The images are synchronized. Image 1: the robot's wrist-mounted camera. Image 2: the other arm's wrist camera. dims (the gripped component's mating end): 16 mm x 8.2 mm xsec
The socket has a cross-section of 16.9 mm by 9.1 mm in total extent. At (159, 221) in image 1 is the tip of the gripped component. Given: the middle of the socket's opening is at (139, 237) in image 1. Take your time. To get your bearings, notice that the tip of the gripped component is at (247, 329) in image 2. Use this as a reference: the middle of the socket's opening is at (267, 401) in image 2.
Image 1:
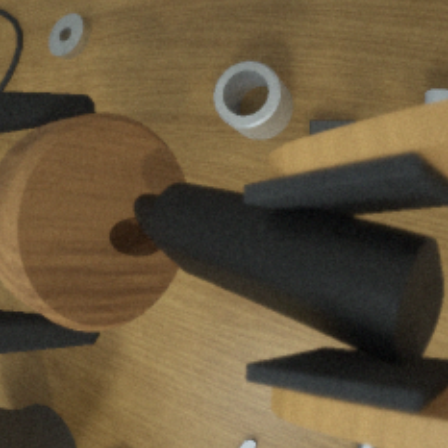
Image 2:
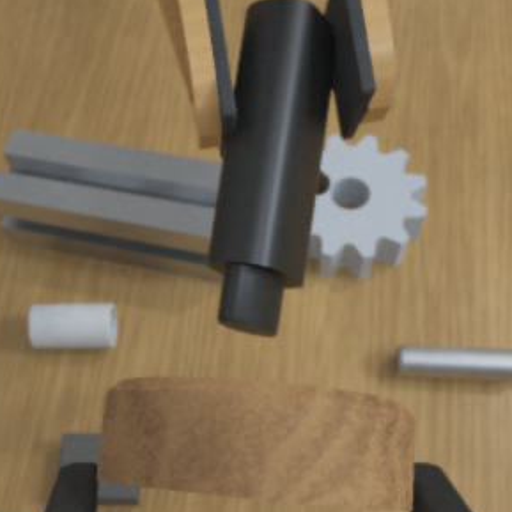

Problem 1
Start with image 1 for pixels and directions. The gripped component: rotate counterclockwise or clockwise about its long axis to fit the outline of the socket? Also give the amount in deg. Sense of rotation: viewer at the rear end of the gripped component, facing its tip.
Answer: counterclockwise, 31°

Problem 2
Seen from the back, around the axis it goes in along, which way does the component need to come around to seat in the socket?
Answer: Counterclockwise

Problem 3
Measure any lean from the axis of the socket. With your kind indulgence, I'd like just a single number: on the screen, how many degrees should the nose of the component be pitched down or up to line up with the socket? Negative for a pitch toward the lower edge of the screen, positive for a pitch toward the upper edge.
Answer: -4°

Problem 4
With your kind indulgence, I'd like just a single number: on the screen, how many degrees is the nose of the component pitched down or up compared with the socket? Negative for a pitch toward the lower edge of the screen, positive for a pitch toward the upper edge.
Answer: +4°

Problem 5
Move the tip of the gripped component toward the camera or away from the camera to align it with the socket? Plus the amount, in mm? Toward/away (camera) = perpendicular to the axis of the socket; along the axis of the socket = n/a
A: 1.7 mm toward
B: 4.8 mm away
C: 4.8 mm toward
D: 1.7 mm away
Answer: B

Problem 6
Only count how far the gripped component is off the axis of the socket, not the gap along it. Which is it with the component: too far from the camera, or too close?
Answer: Too close to the camera, 4.8 mm.

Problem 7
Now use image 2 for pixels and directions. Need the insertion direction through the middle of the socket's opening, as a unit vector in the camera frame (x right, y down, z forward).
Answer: [-0.09, 0.99, -0.14]

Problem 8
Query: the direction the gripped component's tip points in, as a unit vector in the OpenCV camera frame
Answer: [-0.16, 0.98, -0.08]

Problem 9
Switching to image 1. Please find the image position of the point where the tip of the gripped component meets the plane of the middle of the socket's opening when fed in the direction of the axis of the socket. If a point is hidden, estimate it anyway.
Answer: (125, 216)

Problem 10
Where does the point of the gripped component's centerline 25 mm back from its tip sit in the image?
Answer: (251, 249)

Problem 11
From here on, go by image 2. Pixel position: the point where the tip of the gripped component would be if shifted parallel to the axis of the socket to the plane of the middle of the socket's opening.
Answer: (242, 396)

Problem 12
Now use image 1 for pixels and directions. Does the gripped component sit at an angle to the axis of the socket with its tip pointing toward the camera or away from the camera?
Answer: away

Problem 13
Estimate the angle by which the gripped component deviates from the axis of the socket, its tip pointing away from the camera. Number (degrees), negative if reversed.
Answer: 3

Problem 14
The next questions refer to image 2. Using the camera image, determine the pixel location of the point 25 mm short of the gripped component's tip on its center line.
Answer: (268, 188)

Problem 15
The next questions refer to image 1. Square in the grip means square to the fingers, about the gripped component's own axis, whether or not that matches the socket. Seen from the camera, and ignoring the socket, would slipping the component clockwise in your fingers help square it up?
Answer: No
